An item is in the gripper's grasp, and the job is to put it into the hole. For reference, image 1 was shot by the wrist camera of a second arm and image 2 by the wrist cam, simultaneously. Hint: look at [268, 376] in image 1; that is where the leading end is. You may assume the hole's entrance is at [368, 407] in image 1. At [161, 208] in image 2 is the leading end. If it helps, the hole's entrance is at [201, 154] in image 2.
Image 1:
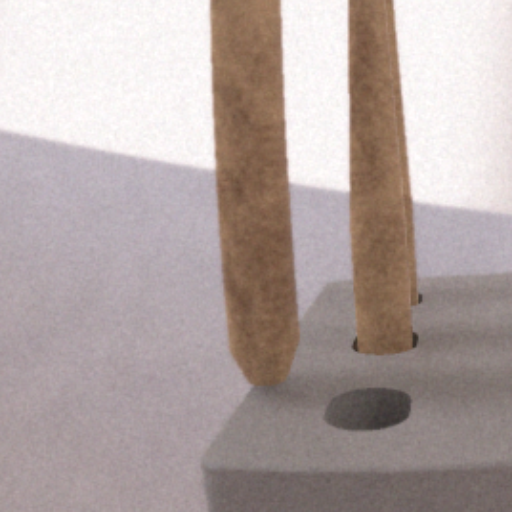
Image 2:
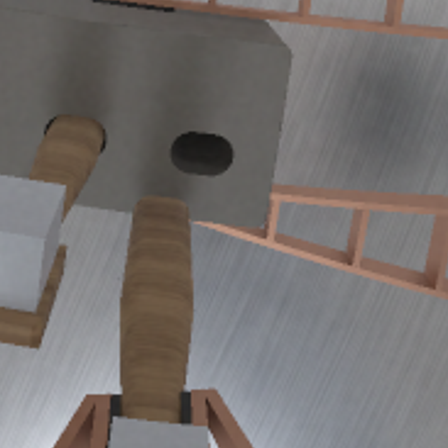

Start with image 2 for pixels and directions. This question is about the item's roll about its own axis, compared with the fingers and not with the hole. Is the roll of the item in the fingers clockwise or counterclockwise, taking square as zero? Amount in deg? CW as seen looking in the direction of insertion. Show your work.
Across its leading end, its midline runs from [145, 206] to [178, 210]
Square in the fingers, that would run from [145, 209] to [178, 207]
So it's rolled about 11° clockwise
Answer: Clockwise, 11°

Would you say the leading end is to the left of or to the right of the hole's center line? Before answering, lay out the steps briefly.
Leading end at [161, 208], hole at [201, 154]
Gap along the axis ≈ 1.5 mm
Pushed straight in, it lands at [161, 206]
Its miss has a component of 41.4 px left
Scale that way ≈ 5.04 px/mm
Offset = 41.4 / 5.04 = 8.2 mm
Answer: Left

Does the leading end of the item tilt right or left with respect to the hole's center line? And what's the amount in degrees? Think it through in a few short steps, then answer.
Leading end at [161, 208]
50 mm back along its center line: [156, 305]
If it were straight, that would be at [157, 305]
The difference has a component of 0.2 px left
At about 6.73 px/mm, that's 0.2 / 6.73 = 0.0 mm
Its rear end leans asin(0.0 / 50) = 0° that way
Answer: 0°

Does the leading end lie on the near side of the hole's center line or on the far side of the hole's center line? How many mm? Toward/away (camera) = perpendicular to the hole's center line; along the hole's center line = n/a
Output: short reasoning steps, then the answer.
Image 2: leading end at [161, 208], hole at [201, 154]
Image 1: leading end at [268, 376], hole at [368, 407]
Let g be the gap along the axis, d the offset away from image 2's camera, and s the offset to the right in image 2
s ≈ -8.2 mm
In image 2 it looks 10.1 mm out along the axis: 0.25 g + 0.96 d + 0.08 s = 10.1
In image 1 it looks 4.2 mm out along the axis: 0.93 g - 0.02 d - 0.36 s = 4.2
Solving: g = 1.6 mm, d = 10.8 mm
Answer: Far side, 10.8 mm

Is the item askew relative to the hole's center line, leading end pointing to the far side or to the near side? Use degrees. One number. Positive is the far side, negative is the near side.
0

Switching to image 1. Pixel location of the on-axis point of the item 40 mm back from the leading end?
[247, 25]

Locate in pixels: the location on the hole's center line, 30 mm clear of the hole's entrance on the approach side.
[350, 123]

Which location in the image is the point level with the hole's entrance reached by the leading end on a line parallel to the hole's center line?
[269, 388]

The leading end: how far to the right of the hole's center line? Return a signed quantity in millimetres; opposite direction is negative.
-10.6

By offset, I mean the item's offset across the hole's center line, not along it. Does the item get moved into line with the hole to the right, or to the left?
right
